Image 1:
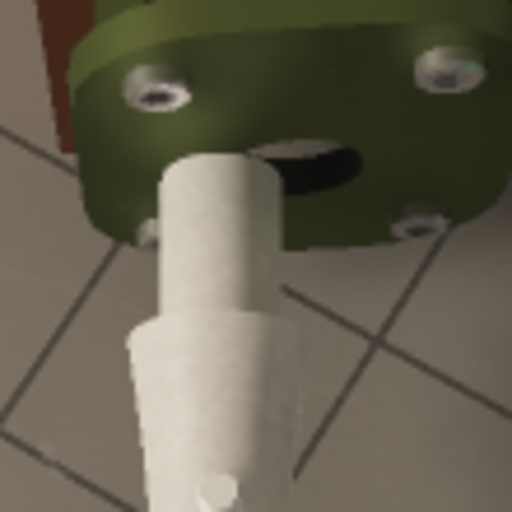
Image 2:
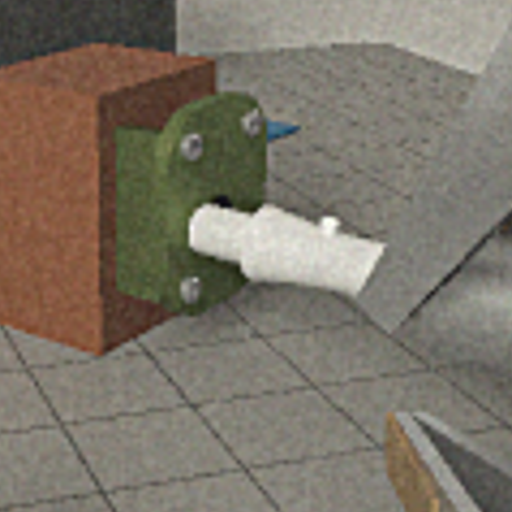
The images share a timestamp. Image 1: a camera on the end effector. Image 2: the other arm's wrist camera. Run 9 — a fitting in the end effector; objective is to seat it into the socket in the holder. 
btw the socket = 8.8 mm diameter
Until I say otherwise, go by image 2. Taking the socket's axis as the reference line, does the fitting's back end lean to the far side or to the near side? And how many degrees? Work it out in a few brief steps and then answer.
If it were straight, the fitting would be seen about 58° from end-on
It's seen about 55° from end-on
Its back end leans 58 - 55 = 3° to the near side, so its tip points to the far side
=> 3° to the near side
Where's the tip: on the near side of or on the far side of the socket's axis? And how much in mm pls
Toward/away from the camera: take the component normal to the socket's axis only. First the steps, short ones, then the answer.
Image 2: tip at (203, 228), socket at (218, 221)
Image 1: tip at (221, 176), socket at (296, 168)
Let g be the gap along the axis, d the offset away from image 2's camera, and s the offset downward in image 2
s ≈ 1.6 mm
In image 2 it looks -2.1 mm out along the axis: 0.85 g + 0.52 d = -2.1
In image 1 it looks -4.8 mm across the axis (right is positive): 0.9 d - 0.43 s = -4.8
Solving: g = 0.3 mm, d = -4.6 mm
=> 4.6 mm to the near side
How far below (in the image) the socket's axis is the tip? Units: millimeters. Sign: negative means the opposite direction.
1.6
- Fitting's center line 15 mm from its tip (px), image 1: (219, 395)
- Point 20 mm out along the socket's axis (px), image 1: (317, 463)
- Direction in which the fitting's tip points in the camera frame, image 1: [0.03, -0.94, 0.34]
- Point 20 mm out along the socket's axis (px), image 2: (329, 246)
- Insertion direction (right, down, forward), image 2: [-0.76, -0.18, 0.62]
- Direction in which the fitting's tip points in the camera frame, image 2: [-0.72, -0.19, 0.67]
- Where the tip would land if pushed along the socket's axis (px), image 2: (201, 228)
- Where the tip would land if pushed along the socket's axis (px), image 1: (221, 171)
